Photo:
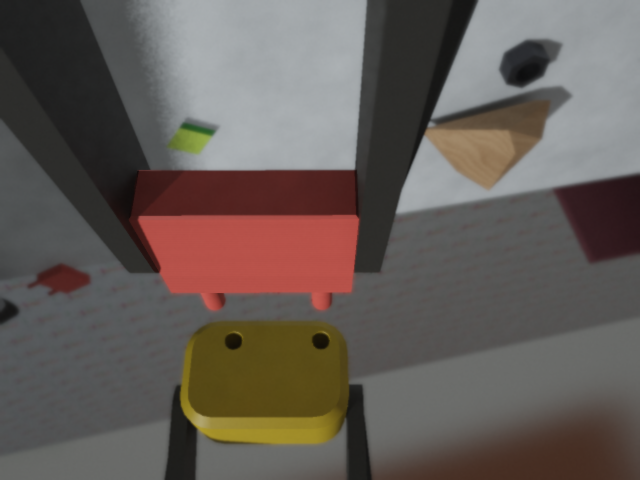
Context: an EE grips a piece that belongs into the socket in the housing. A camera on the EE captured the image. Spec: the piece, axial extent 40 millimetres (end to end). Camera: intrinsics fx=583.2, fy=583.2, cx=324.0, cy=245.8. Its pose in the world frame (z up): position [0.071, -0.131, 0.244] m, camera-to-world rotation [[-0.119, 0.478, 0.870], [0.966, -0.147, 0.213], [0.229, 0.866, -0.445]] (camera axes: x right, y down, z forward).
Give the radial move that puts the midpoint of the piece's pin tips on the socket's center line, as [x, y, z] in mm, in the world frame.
[0.0, 0.0, -1.3]

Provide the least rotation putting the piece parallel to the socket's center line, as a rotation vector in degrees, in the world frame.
[0, 0, 0]

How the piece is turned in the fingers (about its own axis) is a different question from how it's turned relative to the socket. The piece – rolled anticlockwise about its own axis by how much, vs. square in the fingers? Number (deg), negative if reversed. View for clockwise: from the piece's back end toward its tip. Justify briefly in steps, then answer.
Across its tip, its midline runs from (206, 301) to (332, 301)
Square in the fingers, that would run from (206, 301) to (332, 301)
So it's rolled about 0°
=> 0

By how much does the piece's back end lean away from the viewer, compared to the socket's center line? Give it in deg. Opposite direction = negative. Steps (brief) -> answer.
Tip at (269, 301)
30 mm back along its center line: (253, 228)
If it were straight, that would be at (253, 228)
The difference has a component of 0.1 px away from the viewer
At about 5.51 px/mm, that's 0.1 / 5.51 = 0.0 mm
Its back end leans asin(0.0 / 30) = 0° that way
=> 0

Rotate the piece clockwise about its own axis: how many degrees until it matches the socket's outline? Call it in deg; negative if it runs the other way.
0

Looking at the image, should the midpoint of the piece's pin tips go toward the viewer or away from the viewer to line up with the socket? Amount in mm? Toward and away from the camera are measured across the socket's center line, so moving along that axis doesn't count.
1.3 mm away

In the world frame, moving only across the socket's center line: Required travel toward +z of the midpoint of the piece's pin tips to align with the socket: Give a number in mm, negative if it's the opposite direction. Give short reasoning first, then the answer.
Move to the right ≈ 0.0 mm, along [-0.12, 0.99, 0.00]
Move away from the viewer ≈ 1.3 mm, along [0.01, 0.00, -1.00]
z: 0.0 × 0.0 + 1.3 × -1.0 = -1.3 mm
=> -1.3
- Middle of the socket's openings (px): (277, 340)
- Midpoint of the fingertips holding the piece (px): (259, 250)
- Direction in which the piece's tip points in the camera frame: [0.00, 0.47, 0.88]
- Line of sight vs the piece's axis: 23 degrees
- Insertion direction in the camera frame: [0.00, 0.47, 0.88]
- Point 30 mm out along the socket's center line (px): (267, 292)
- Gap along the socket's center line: 28.1 mm
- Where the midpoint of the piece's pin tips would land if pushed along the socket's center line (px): (278, 345)
